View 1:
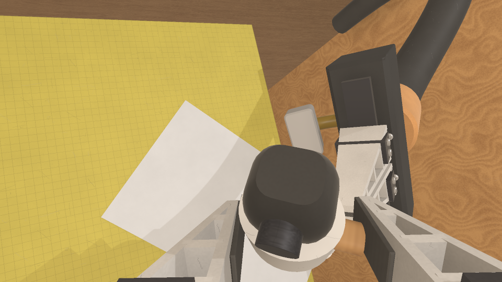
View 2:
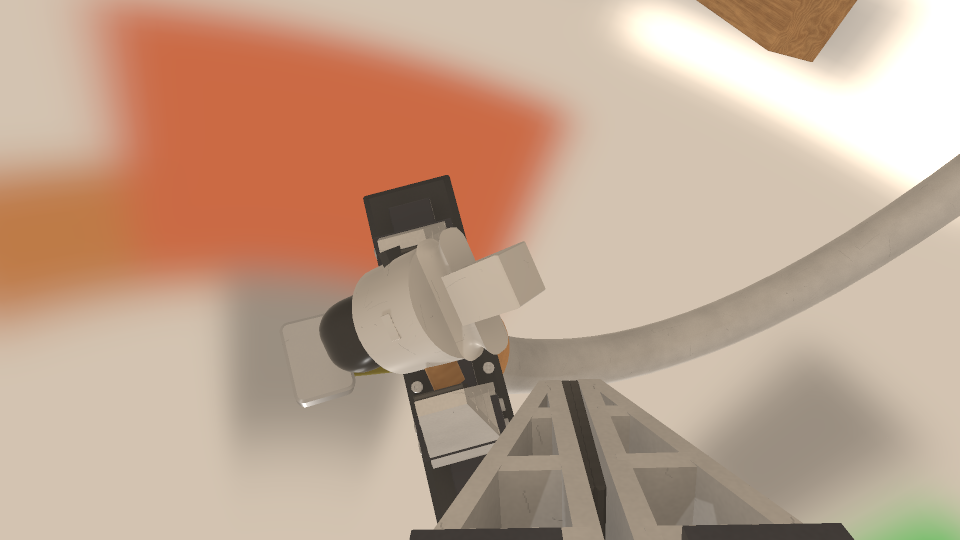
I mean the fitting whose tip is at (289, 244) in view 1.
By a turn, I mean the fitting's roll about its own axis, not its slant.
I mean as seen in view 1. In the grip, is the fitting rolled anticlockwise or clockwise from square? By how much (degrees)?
Clockwise, 17°

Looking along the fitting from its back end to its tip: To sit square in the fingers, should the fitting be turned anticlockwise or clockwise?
Anticlockwise

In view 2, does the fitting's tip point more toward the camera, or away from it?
Toward
